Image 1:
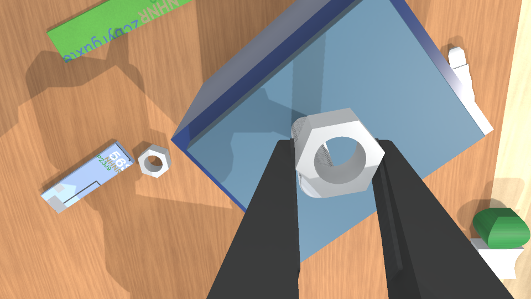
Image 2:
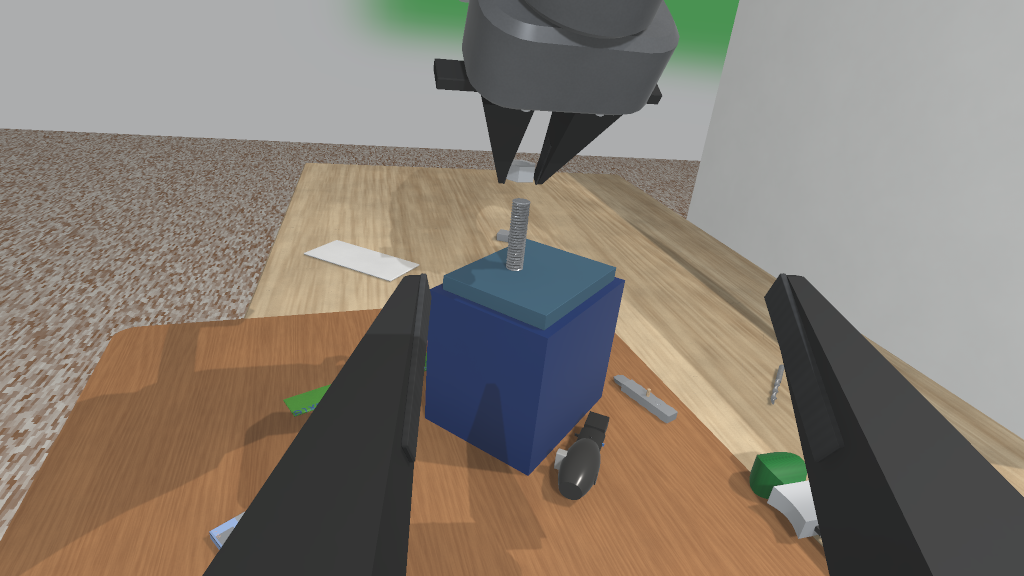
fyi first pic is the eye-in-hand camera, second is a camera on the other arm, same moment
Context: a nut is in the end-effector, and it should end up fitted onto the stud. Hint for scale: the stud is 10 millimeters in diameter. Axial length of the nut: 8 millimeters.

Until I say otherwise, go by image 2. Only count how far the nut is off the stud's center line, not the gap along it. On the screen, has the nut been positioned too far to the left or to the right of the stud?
It has been positioned too far to the left.
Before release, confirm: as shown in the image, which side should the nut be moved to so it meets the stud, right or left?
Right
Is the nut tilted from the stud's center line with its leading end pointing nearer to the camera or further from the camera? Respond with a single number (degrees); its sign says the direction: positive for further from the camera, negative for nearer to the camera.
+0.2
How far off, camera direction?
13.4 mm too far from the camera.
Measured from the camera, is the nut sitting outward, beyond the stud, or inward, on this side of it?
Outward
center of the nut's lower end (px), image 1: (332, 144)
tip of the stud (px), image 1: (318, 182)
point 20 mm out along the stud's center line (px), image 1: (330, 225)
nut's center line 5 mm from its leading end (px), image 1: (336, 153)
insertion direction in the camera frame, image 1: [0.00, -0.39, 0.92]
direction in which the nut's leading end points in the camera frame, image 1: [-0.03, -0.40, 0.92]
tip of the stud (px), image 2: (521, 200)
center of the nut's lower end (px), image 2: (518, 178)
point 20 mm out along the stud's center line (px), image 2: (525, 163)
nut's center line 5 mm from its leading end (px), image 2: (519, 169)
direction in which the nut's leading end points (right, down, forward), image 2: [-0.12, 0.89, 0.43]
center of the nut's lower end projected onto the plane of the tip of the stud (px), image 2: (517, 193)
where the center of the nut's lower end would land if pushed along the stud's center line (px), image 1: (327, 131)
